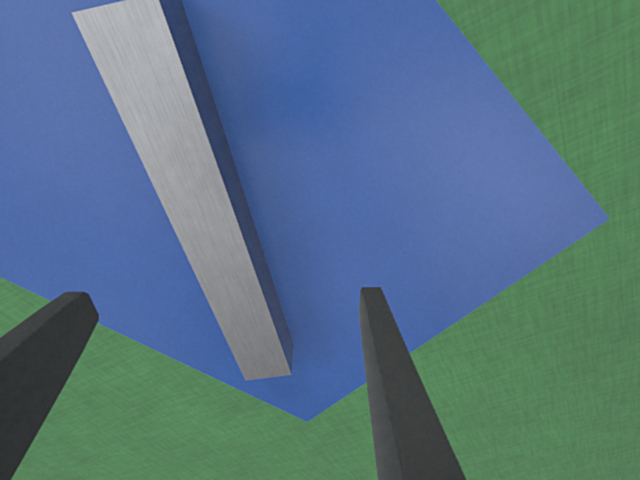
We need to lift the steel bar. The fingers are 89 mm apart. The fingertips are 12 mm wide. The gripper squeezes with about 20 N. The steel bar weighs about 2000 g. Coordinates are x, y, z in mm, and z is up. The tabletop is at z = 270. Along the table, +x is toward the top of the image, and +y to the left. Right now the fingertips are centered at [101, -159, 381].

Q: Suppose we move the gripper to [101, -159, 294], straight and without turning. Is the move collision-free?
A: No

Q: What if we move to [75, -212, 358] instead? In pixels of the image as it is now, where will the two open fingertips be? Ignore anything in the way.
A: [268, 310] and [472, 307]

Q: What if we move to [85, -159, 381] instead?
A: [109, 337] and [356, 333]

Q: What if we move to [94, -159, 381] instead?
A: [101, 319] and [358, 315]

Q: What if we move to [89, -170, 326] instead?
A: [187, 243] and [369, 240]

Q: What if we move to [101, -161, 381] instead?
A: [98, 304] and [364, 300]

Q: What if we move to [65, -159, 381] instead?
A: [126, 373] and [353, 369]

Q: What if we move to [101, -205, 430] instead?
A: [185, 459] and [594, 452]
